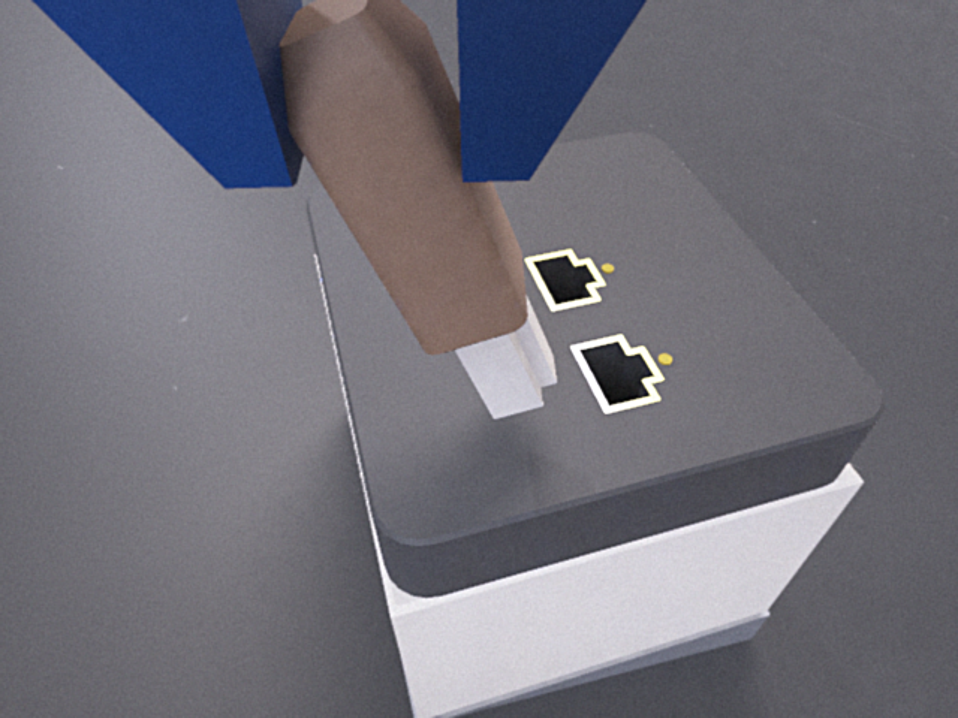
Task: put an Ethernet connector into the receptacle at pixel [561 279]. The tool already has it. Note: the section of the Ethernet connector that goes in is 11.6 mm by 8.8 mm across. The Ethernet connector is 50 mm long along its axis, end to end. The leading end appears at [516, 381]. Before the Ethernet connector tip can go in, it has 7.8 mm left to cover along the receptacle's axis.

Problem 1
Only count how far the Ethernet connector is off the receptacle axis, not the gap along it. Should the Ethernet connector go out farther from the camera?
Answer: Yes
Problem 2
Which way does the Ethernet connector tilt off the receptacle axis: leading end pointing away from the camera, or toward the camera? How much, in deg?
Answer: toward, 1.5 degrees
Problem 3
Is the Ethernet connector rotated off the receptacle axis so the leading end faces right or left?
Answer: right
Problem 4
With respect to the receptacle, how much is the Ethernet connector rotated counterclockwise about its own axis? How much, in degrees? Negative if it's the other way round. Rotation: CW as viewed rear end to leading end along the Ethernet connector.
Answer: -14.5
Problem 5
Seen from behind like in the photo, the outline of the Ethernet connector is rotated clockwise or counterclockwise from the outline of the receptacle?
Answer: clockwise
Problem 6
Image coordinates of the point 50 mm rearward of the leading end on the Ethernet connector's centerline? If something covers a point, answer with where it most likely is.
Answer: [330, 14]
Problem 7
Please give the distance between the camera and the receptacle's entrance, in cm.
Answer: 12.1 cm
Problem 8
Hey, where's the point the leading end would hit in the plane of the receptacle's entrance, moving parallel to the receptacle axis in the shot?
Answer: [514, 416]
